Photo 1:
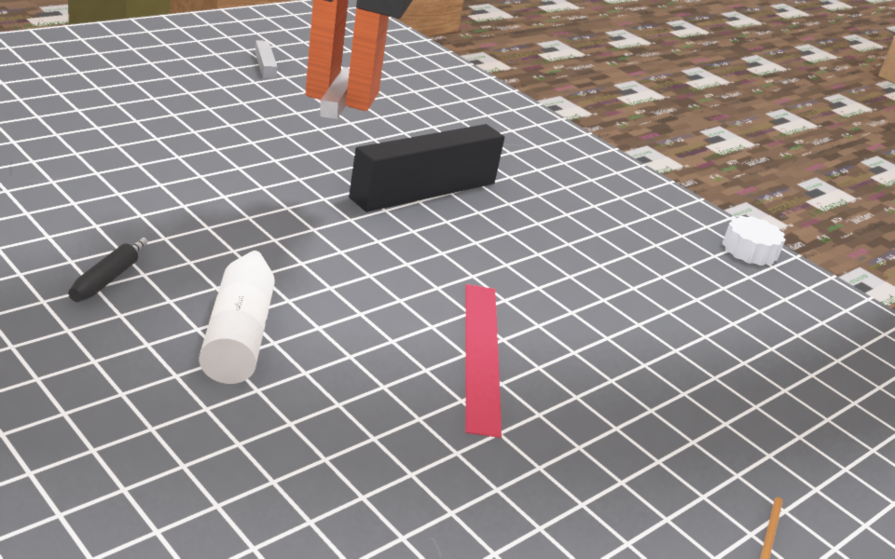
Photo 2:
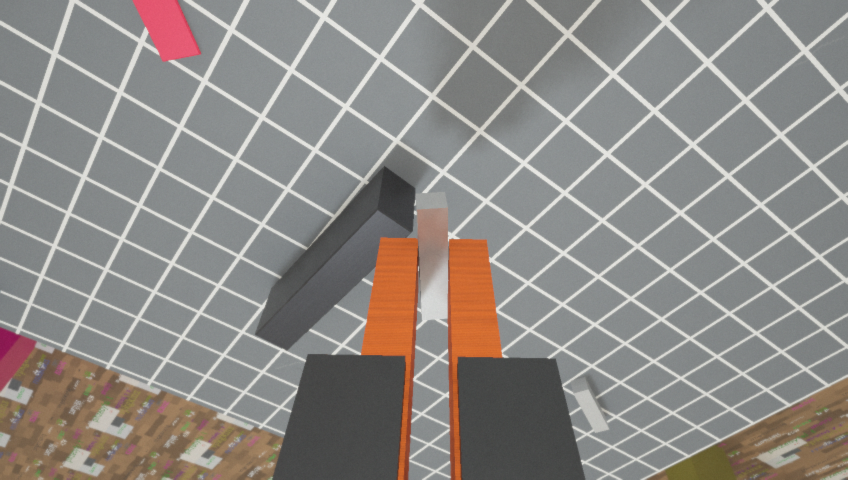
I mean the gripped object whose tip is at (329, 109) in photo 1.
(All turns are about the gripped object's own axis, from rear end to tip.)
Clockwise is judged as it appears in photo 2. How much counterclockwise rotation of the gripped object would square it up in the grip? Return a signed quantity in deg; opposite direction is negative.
-5

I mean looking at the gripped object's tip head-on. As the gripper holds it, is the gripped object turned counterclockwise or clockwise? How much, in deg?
Counterclockwise, 5°

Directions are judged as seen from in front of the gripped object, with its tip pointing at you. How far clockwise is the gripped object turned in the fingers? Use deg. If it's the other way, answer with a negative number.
-5

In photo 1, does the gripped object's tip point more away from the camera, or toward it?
Toward
